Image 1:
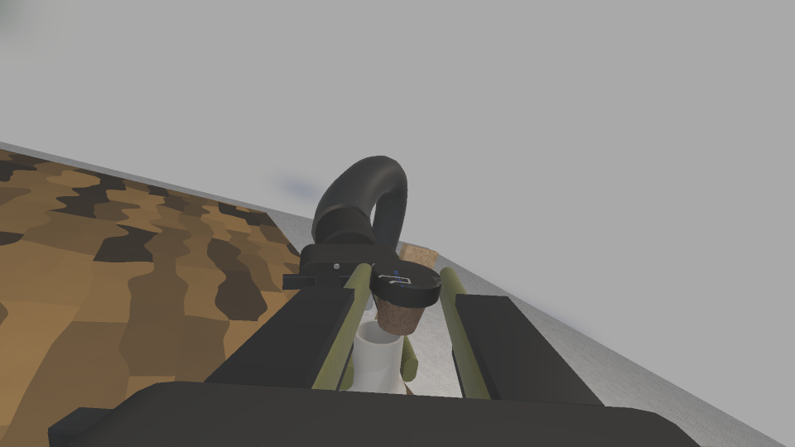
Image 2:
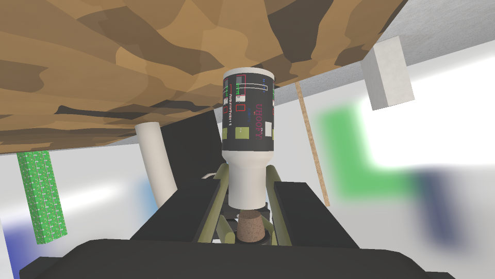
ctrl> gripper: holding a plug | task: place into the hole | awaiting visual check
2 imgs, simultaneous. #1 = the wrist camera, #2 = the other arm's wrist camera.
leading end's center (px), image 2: [249, 214]

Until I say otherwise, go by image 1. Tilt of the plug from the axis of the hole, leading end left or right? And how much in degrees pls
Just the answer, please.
4.4° left

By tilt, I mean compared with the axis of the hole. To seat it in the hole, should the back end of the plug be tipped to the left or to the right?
left
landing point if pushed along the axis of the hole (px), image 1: [393, 353]
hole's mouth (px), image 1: [379, 331]

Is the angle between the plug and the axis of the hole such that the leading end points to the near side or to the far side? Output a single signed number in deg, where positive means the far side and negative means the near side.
2.0
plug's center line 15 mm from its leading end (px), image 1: [402, 298]
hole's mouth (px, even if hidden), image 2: [247, 203]
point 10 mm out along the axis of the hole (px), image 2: [246, 216]
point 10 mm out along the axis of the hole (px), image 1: [381, 316]

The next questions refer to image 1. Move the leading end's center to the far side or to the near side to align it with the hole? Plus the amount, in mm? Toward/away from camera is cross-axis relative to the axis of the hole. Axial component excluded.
20 mm to the far side

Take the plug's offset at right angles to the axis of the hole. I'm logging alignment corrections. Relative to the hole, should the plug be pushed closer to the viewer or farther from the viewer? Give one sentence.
It should be pushed farther from the viewer.
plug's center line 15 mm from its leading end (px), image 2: [250, 230]
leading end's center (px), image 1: [396, 324]
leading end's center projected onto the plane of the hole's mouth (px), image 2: [250, 196]
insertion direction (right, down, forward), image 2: [0.01, -1.00, 0.03]

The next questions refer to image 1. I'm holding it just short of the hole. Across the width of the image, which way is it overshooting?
To the right.
